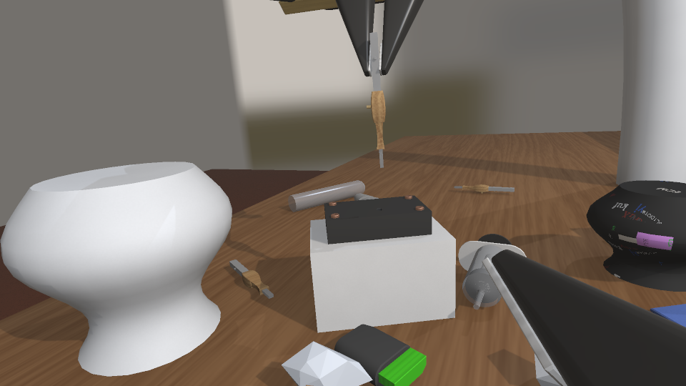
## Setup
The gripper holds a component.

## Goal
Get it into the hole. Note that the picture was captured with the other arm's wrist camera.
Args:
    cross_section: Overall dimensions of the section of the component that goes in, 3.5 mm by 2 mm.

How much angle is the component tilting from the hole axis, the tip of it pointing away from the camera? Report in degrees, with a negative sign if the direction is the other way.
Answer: -2
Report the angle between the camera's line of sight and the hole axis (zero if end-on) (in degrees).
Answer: 73
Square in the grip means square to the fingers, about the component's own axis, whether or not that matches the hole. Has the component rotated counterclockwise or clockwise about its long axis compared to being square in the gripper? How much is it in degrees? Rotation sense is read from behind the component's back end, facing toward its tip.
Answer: Hard to tell from this view: probably between 3 degrees clockwise and 73 degrees counterclockwise. A closer look or another angle would help.
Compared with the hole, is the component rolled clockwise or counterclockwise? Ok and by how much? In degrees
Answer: Unclear from this view: probably between 27 degrees clockwise and 49 degrees counterclockwise. A closer look or another angle would help.
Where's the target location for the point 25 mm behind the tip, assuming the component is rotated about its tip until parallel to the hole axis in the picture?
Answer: (380, 123)
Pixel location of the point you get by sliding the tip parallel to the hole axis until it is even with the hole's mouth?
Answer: (383, 210)
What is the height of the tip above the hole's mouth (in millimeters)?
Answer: 26.1
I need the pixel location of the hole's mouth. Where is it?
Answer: (379, 209)
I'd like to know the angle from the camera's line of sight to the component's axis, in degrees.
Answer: 81
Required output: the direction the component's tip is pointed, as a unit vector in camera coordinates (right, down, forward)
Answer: [0.08, 0.97, 0.21]
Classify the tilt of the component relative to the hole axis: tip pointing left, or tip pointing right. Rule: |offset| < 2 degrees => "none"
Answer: none
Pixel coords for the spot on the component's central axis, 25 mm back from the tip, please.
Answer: (379, 123)
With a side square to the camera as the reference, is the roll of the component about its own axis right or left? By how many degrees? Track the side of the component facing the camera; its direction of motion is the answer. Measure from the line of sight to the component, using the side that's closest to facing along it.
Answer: Can't tell exactly from this view: somewhere between 56 degrees left and 21 degrees right. A closer look or another angle would help.
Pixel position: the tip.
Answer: (381, 167)
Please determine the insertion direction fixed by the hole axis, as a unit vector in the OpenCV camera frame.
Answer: [0.07, 0.97, 0.25]
